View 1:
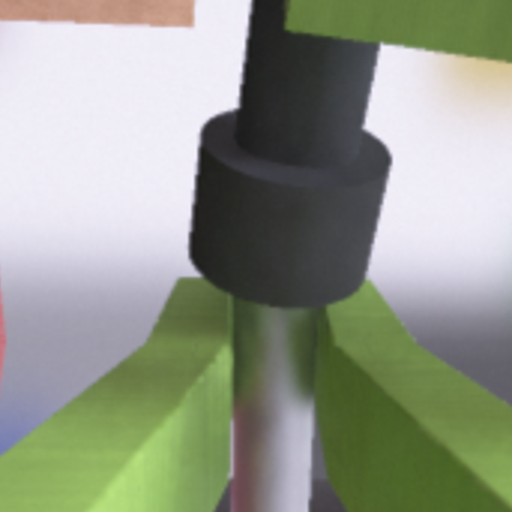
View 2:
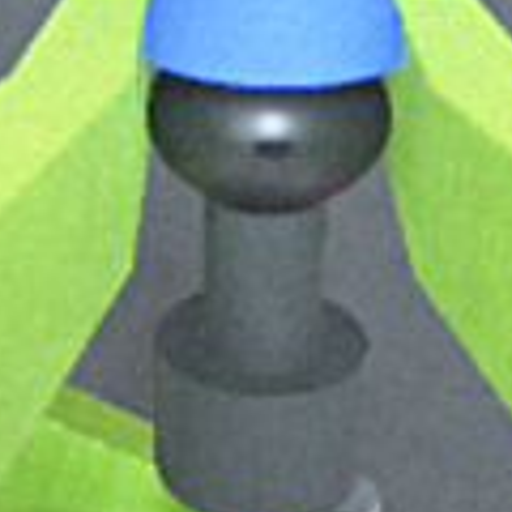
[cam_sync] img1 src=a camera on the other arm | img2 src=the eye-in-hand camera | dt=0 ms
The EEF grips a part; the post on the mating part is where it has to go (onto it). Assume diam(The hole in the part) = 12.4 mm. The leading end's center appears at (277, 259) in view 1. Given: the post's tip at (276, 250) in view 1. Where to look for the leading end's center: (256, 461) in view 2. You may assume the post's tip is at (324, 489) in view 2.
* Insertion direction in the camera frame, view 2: [-0.11, 0.97, 0.21]
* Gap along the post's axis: 2.3 mm
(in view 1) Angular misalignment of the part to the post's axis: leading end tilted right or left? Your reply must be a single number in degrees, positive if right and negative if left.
-7
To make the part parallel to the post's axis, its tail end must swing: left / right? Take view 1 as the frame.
Left
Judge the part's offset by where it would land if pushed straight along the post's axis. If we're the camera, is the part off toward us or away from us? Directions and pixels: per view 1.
toward us
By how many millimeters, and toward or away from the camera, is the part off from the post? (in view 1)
7.9 mm toward the camera.
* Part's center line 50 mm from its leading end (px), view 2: (270, 33)
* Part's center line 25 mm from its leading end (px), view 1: (308, 68)
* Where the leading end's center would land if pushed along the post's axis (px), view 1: (276, 275)
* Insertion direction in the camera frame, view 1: [0.00, 0.89, 0.45]
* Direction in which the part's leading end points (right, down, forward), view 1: [-0.12, 0.84, 0.53]
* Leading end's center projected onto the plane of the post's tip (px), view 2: (254, 480)
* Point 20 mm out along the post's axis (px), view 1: (280, 105)
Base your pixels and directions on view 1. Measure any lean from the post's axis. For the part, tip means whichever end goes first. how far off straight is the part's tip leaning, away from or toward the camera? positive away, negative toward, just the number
+6°
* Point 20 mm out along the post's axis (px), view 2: (349, 323)
